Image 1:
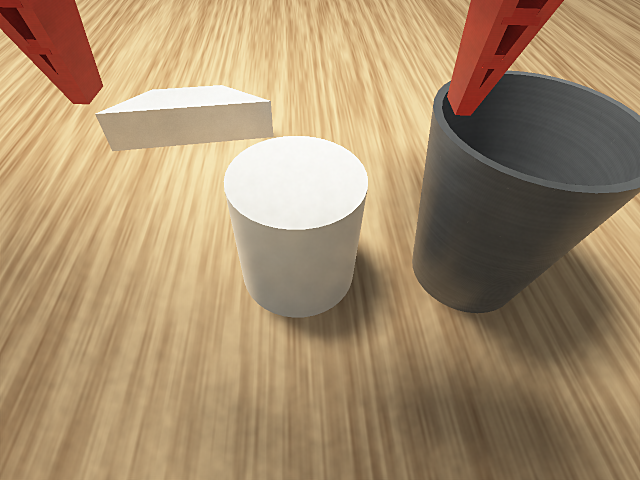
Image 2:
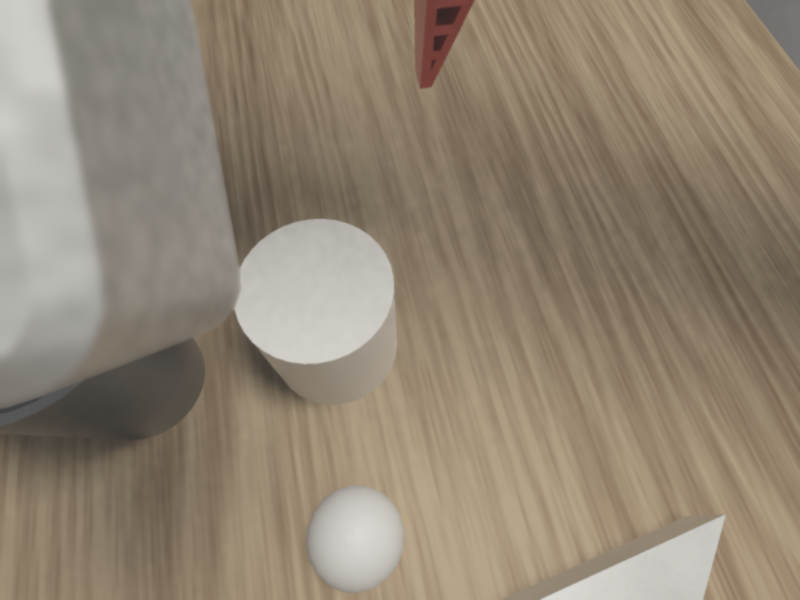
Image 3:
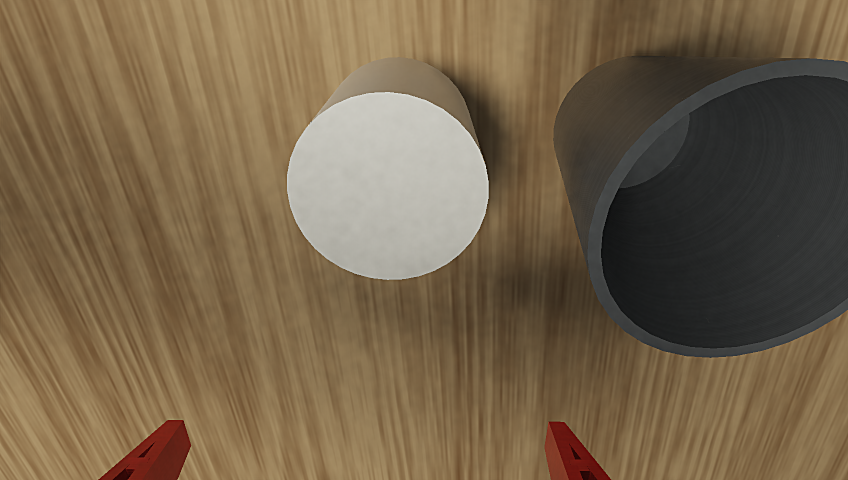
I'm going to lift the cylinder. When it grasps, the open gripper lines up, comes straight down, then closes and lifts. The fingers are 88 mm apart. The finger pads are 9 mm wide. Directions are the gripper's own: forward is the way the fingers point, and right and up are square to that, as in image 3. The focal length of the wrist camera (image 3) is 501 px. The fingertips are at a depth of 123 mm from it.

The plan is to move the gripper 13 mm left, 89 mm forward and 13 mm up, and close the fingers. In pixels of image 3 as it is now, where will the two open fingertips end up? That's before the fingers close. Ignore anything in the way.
[243, 225] and [469, 226]

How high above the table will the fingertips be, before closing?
35 mm

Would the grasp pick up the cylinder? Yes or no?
No

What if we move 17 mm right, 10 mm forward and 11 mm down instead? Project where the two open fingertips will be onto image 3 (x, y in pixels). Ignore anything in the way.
[272, 430] and [594, 431]

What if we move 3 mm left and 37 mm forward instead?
[229, 335] and [511, 336]

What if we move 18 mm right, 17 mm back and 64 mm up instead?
[170, 230] and [736, 232]

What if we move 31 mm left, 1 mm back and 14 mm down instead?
[76, 472] and [418, 474]

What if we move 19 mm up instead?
[169, 373] and [556, 375]

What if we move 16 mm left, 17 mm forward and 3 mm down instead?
[157, 392] and [474, 393]

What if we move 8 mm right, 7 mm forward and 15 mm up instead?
[217, 364] and [578, 365]
